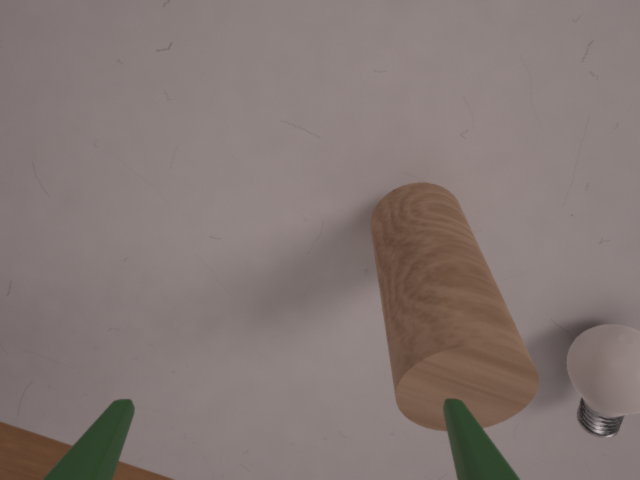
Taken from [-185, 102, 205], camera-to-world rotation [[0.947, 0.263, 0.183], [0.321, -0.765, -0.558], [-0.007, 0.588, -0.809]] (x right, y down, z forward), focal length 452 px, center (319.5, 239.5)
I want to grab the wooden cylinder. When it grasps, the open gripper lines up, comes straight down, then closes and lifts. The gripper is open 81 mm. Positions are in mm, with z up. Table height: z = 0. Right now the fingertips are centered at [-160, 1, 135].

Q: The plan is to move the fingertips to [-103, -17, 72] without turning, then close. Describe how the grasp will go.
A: It's held firmly, and lifts cleanly.

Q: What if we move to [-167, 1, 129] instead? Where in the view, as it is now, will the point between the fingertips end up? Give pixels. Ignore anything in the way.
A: [263, 379]

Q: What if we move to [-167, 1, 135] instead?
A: [260, 398]

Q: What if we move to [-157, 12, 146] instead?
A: [309, 420]

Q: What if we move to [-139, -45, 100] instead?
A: [312, 401]

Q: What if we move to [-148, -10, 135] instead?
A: [316, 433]

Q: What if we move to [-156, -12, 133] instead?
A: [289, 427]

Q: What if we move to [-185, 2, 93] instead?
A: [224, 272]
